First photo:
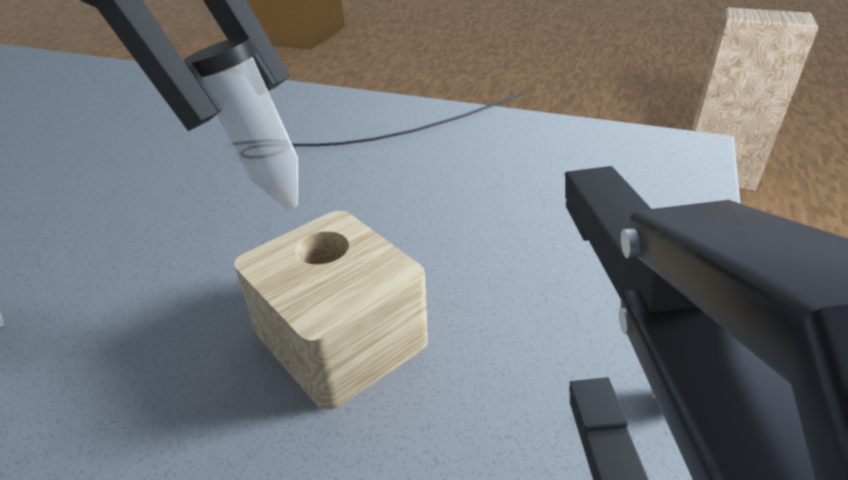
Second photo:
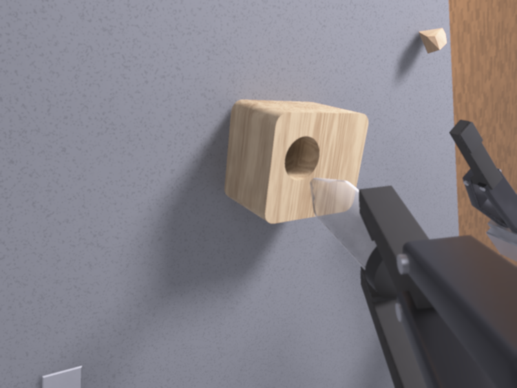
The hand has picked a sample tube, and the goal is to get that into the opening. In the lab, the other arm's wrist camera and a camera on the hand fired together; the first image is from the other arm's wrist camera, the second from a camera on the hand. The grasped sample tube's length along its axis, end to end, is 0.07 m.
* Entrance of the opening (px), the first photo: (322, 247)
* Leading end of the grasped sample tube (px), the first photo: (292, 206)
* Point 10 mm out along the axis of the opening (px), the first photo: (319, 229)
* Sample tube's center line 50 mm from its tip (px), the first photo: (240, 99)
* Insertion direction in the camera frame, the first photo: [0.03, 0.79, 0.61]
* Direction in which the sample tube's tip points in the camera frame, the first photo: [0.28, 0.80, 0.53]
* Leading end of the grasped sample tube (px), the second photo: (314, 182)
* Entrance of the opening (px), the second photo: (302, 158)
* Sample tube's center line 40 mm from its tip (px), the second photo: (359, 224)
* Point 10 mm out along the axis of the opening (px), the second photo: (314, 163)
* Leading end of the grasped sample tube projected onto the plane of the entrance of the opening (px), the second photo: (288, 170)
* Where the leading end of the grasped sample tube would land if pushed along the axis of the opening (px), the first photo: (300, 244)

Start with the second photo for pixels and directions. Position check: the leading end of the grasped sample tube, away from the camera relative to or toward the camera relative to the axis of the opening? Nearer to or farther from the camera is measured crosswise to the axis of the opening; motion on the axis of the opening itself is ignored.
Toward

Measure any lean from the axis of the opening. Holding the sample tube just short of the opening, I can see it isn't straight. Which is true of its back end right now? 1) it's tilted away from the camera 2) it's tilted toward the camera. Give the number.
2

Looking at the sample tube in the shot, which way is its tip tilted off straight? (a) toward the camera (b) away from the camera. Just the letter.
b

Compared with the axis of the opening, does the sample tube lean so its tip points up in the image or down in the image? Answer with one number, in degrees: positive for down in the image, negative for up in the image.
-11.8

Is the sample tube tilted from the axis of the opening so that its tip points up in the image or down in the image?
Up

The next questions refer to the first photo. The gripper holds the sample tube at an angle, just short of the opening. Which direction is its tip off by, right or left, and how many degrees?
Right, 12.5 degrees
